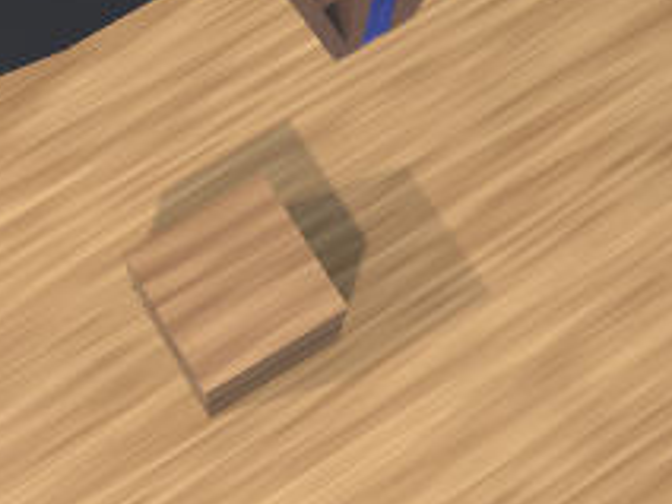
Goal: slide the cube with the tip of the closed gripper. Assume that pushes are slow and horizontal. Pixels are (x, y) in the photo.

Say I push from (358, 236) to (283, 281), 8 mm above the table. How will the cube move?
It slides along with almost no turn.
